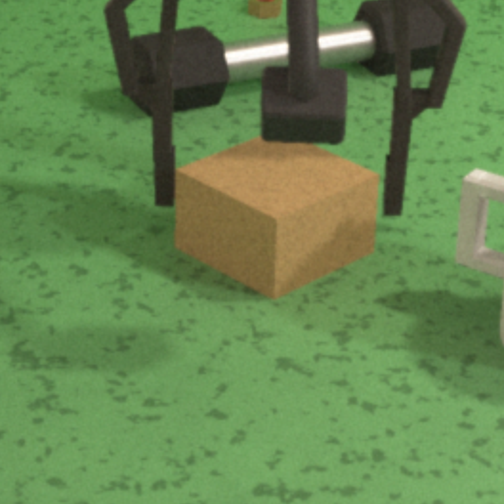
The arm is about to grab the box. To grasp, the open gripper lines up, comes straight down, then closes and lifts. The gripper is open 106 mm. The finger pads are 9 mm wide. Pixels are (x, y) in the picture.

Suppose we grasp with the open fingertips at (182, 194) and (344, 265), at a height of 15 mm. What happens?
It's held firmly, and lifts cleanly.
